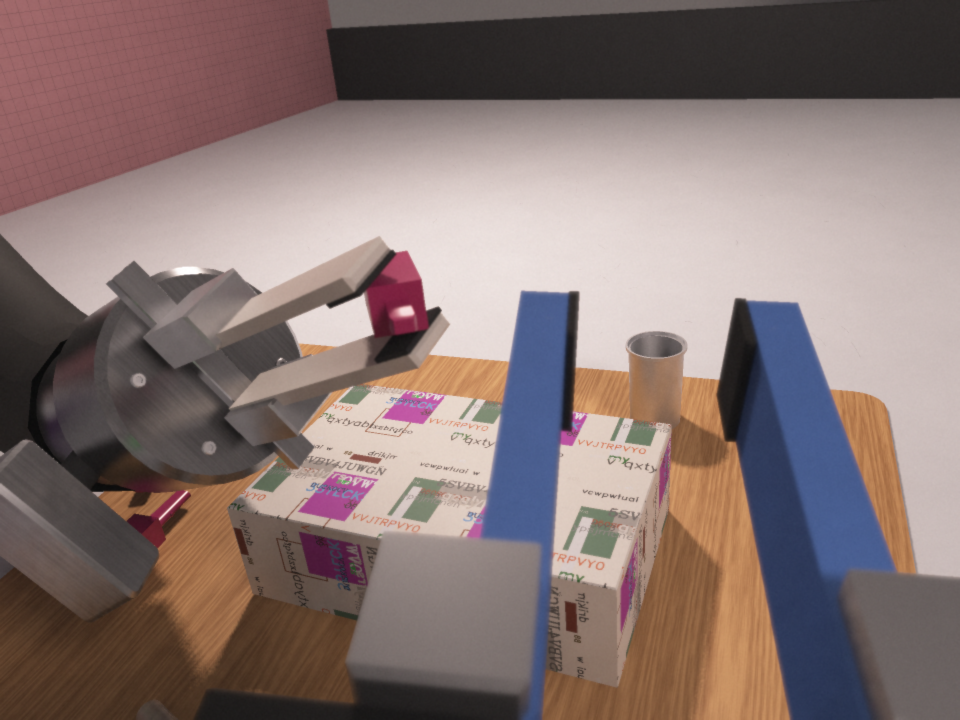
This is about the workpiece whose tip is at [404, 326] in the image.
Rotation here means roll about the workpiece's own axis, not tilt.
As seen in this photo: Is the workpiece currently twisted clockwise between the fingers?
yes
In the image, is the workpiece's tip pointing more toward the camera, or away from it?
toward
